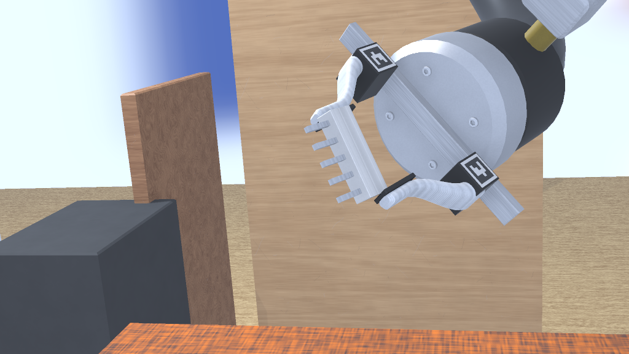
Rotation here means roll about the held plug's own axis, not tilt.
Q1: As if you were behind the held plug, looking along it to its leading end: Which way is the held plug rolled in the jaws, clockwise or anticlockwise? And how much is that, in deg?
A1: Anticlockwise, 16 degrees
